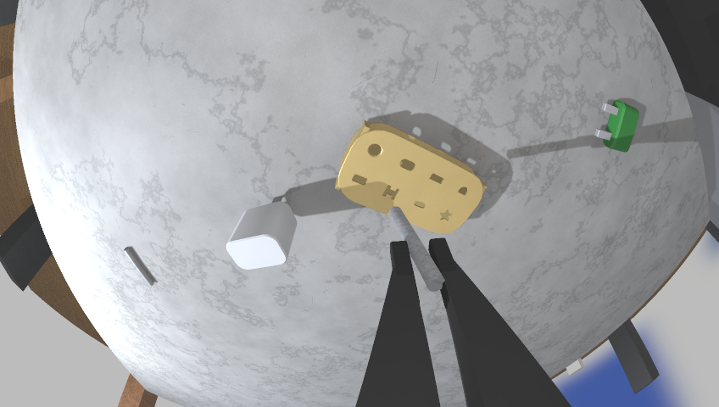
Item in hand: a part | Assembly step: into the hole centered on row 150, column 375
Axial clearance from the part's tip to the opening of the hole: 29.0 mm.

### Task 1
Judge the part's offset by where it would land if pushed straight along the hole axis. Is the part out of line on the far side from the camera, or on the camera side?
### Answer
On the far side from the camera, 24.6 mm.
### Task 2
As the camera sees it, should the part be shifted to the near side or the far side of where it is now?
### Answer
the near side
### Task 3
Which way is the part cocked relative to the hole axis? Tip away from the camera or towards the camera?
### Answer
away
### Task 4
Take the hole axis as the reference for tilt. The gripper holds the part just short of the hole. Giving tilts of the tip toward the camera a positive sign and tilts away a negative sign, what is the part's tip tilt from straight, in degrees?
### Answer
-4°
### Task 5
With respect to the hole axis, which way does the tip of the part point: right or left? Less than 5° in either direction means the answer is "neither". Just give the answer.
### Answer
left
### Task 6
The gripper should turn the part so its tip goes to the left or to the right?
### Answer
So the tip goes to the right.
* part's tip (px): [395, 212]
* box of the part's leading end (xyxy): [388, 206, 401, 217]
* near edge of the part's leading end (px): [394, 206]
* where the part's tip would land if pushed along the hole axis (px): [389, 185]
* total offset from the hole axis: 25.0 mm
